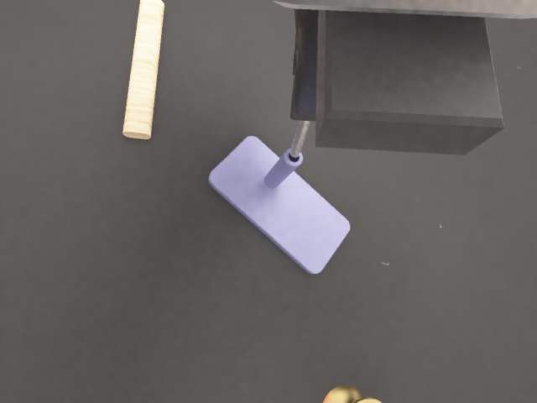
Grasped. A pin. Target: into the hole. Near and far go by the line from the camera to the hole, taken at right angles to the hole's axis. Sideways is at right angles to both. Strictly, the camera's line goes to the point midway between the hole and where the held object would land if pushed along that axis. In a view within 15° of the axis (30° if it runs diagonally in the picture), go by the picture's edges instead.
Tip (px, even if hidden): x=294, y=154
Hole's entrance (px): x=293, y=156
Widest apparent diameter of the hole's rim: 12 px
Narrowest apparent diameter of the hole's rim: 10 px
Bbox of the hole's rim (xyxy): [288, 151, 299, 162]
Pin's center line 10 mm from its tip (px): x=299, y=138
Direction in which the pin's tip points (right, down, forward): [-0.15, 0.56, 0.82]
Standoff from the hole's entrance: 0.7 mm
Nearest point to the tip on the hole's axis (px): x=294, y=156
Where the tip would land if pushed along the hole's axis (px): x=293, y=155
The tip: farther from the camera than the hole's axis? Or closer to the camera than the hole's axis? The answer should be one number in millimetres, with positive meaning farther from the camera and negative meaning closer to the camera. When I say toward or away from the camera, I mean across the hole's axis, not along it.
0.6
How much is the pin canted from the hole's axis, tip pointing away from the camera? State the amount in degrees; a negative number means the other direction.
-10.5
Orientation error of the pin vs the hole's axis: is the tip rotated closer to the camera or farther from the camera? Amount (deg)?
10.5° closer
